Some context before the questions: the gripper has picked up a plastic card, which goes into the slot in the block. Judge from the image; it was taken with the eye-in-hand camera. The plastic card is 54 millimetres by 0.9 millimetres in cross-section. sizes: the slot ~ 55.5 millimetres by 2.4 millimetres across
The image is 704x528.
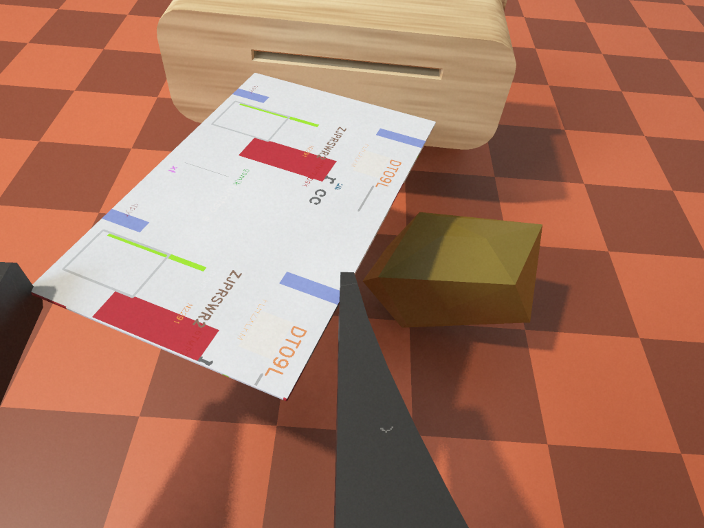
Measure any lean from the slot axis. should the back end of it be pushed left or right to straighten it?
right
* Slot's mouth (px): (346, 64)
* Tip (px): (341, 97)
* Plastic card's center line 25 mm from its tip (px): (301, 148)
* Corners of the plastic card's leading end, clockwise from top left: (259, 73), (431, 120), (430, 122), (259, 76)
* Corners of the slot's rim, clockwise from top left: (253, 51), (441, 70), (439, 77), (254, 59)
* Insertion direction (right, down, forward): [0.08, -0.76, 0.64]
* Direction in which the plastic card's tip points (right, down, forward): [0.38, -0.69, 0.61]
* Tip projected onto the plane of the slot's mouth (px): (347, 66)
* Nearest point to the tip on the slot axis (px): (341, 95)
